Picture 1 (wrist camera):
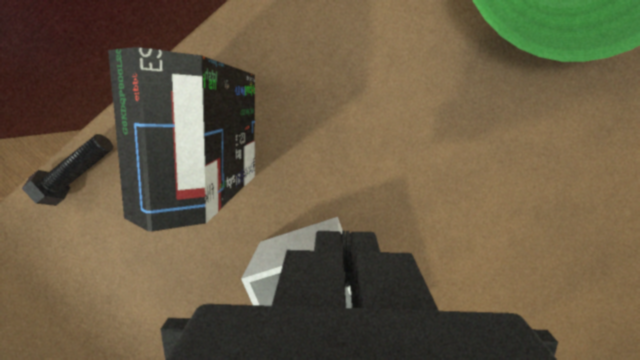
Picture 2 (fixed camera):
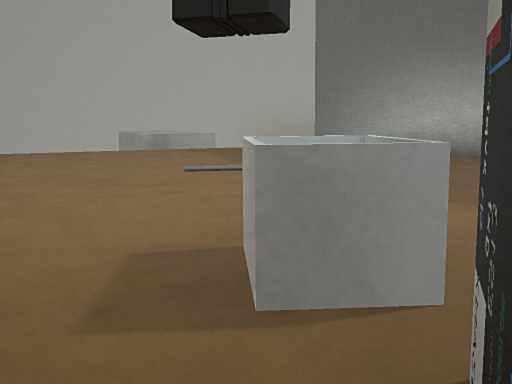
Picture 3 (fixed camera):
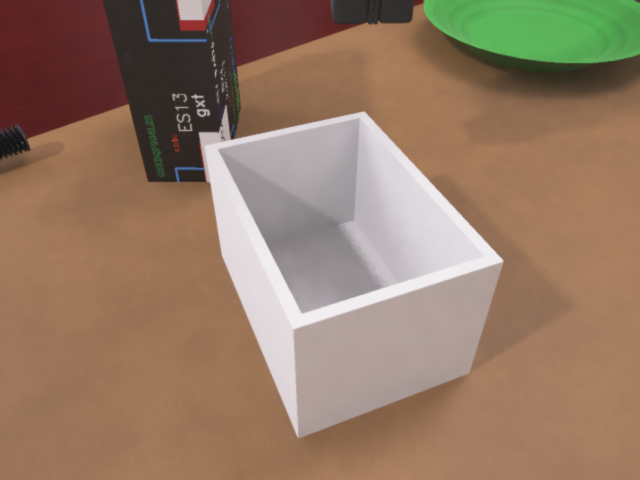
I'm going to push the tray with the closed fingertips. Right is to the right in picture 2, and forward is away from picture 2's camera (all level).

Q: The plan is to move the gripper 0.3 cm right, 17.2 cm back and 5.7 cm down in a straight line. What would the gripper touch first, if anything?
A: Nothing
